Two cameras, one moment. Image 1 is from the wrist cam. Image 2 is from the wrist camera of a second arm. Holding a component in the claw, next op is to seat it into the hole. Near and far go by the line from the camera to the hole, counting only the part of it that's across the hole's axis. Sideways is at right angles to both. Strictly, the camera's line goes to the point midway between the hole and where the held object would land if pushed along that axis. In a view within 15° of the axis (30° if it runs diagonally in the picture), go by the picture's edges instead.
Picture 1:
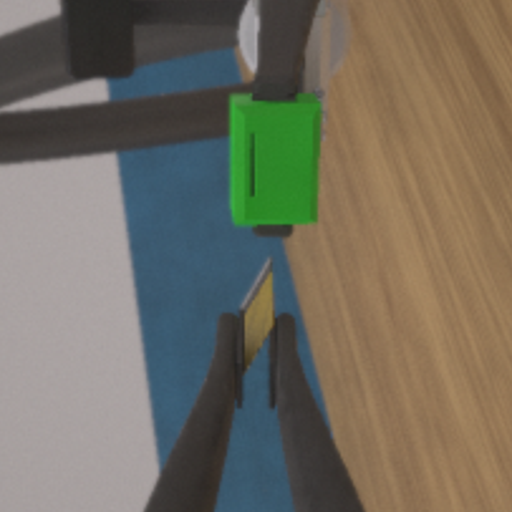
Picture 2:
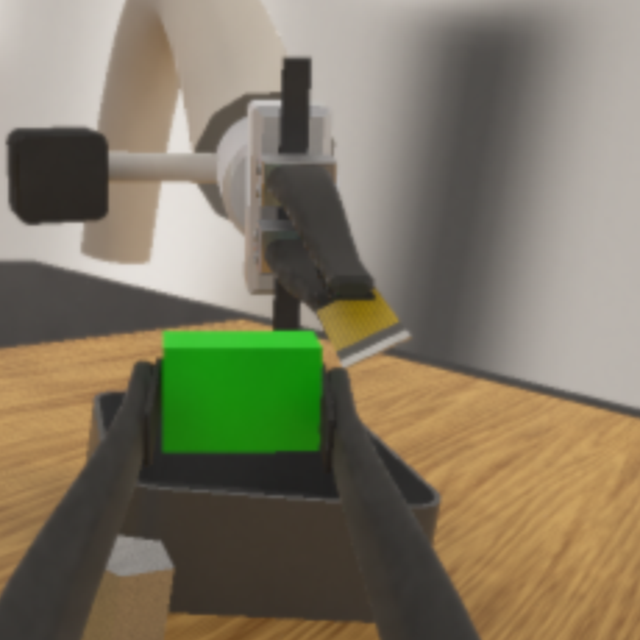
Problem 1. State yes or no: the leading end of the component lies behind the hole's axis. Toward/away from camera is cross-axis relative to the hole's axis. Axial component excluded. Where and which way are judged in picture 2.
yes
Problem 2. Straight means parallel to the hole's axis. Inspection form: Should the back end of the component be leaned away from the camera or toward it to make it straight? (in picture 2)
The back end should be leaned 5° away from the camera.
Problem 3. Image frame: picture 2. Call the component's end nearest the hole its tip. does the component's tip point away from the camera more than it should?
yes
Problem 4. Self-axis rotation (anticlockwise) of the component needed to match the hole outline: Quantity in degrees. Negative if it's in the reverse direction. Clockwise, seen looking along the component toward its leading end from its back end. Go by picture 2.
28
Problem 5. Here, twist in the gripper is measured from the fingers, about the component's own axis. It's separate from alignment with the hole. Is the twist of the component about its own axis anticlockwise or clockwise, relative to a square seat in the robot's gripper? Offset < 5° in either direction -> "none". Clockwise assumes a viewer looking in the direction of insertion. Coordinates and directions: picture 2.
clockwise
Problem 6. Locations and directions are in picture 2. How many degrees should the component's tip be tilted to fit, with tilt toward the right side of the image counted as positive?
3°
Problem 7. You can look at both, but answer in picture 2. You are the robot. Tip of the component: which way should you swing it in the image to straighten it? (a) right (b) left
a
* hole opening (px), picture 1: (253, 165)
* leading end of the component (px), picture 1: (256, 281)
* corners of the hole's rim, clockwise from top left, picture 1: (251, 133), (255, 133), (255, 196), (251, 197)
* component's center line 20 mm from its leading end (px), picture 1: (256, 314)
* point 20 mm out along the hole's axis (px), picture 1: (260, 189)
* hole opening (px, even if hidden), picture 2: (233, 349)
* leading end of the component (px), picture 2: (377, 353)
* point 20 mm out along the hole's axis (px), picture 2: (227, 327)
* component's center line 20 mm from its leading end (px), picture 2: (359, 323)
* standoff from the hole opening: 0.5 mm
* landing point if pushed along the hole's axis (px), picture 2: (377, 353)
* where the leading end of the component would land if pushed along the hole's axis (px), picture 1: (256, 280)
